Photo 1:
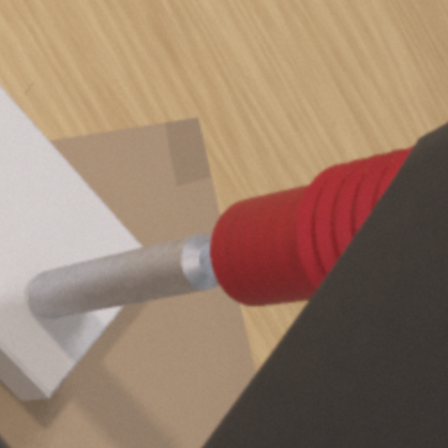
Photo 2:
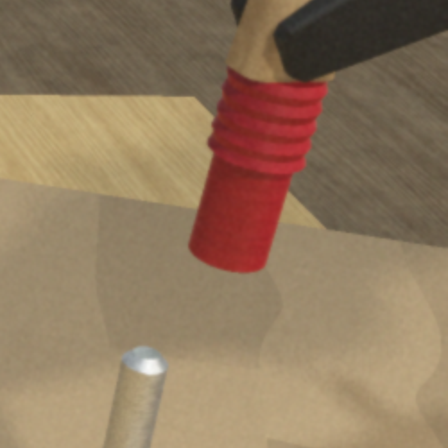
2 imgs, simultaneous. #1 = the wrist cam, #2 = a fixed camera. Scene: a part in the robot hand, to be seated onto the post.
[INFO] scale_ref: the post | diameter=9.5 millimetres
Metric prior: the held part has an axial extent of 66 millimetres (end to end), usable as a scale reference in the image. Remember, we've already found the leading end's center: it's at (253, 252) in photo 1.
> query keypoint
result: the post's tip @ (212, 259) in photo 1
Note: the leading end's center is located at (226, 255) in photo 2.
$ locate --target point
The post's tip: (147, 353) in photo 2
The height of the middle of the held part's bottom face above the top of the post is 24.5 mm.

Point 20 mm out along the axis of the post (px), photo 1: (290, 243)
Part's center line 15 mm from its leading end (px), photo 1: (319, 240)
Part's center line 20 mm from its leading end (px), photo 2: (253, 162)
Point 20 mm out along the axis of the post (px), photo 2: (166, 265)
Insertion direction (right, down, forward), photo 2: [-0.12, 0.86, 0.51]
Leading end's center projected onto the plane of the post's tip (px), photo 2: (201, 363)
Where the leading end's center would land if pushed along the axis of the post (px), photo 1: (156, 272)
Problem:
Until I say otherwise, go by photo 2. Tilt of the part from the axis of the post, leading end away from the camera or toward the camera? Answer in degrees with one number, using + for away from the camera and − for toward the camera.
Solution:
-1
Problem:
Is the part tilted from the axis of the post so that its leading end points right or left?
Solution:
Left
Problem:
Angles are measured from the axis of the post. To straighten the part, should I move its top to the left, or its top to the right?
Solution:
Top to the left
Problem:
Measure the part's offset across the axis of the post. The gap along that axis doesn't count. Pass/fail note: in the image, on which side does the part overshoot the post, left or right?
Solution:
Right
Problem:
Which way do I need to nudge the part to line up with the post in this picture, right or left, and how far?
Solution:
Left, 11.1 mm
